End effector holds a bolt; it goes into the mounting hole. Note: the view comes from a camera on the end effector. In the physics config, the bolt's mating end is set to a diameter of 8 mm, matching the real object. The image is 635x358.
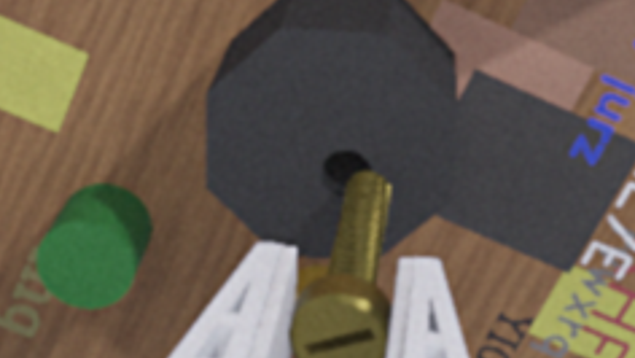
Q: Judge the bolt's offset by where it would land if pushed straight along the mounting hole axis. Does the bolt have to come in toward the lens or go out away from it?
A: in

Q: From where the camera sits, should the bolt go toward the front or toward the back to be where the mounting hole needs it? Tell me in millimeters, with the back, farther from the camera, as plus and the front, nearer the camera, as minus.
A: -1.5 mm

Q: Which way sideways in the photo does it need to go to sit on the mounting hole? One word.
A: left

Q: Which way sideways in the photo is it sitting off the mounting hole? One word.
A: right

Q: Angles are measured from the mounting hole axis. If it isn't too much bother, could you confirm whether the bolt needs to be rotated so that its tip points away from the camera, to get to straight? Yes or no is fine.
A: Yes

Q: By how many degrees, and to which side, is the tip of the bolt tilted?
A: 2° to the right

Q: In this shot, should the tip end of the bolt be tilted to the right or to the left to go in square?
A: It should be tilted to the left.

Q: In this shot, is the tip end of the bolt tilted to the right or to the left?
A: It's tilted to the right.
